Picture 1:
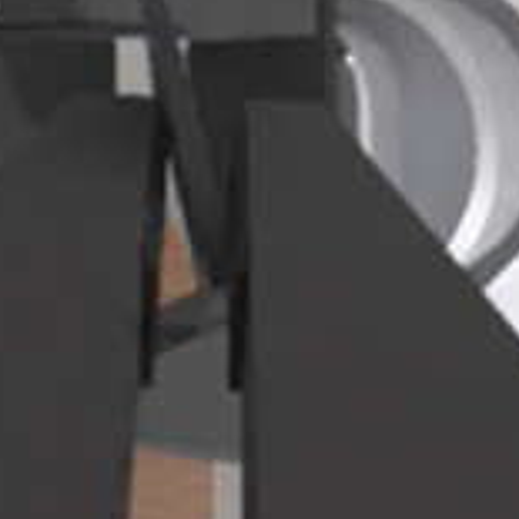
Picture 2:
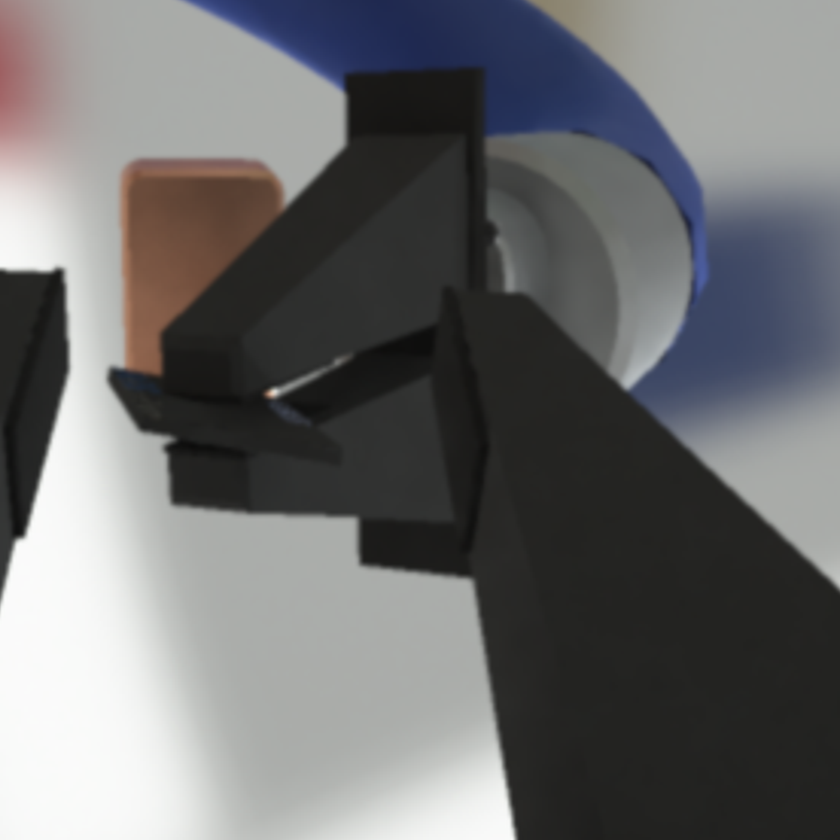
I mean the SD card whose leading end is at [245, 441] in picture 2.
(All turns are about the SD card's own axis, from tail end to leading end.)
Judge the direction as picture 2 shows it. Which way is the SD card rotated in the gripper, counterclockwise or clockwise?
clockwise
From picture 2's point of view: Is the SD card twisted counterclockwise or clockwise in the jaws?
clockwise
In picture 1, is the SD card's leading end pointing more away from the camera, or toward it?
away
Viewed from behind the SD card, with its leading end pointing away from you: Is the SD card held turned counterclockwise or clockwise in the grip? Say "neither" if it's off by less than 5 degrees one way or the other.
counterclockwise
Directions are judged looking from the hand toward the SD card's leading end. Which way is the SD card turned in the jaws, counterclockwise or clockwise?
counterclockwise
